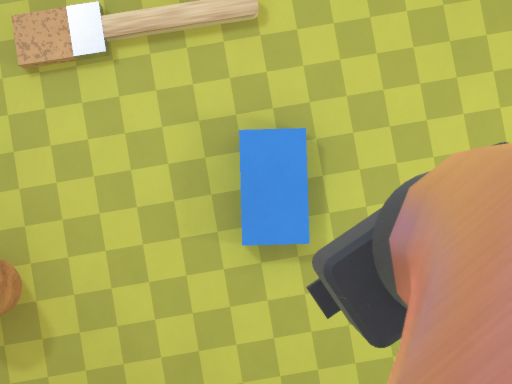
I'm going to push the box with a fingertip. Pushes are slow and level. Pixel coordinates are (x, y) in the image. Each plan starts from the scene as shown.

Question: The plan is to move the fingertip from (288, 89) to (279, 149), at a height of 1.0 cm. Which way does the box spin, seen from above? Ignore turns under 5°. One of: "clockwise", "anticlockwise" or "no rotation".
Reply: no rotation

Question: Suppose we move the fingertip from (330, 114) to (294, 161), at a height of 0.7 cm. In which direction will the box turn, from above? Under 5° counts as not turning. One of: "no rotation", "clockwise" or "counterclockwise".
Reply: counterclockwise

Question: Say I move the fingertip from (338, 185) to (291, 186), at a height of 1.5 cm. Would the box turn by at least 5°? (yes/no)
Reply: no

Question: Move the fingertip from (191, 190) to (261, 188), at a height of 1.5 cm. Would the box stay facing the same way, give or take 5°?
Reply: Yes
